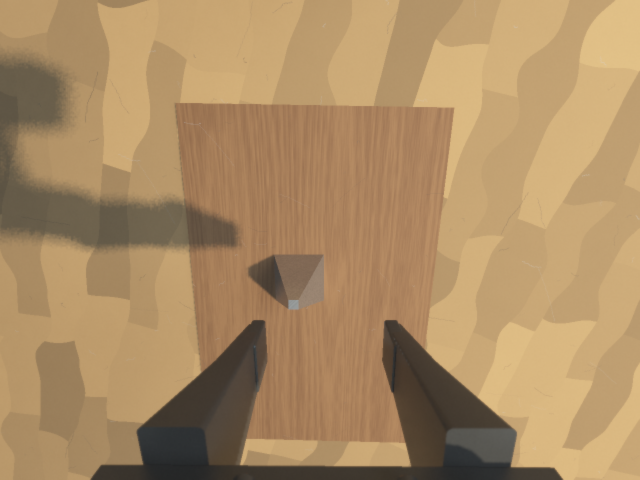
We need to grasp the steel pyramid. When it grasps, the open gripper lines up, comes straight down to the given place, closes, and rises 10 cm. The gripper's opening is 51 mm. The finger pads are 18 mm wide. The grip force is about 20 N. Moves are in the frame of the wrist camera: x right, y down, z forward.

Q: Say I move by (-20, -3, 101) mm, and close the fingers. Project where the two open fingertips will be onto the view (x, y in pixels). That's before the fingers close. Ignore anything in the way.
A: (264, 292) and (329, 292)

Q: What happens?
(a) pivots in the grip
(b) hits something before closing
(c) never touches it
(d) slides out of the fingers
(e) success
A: e

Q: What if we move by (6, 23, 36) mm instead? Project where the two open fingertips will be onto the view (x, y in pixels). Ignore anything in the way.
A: (288, 359) and (379, 359)

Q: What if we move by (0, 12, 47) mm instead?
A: (281, 333) and (365, 333)

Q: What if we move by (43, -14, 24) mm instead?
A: (356, 299) and (455, 299)

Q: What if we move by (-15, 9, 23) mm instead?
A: (246, 343) and (344, 343)
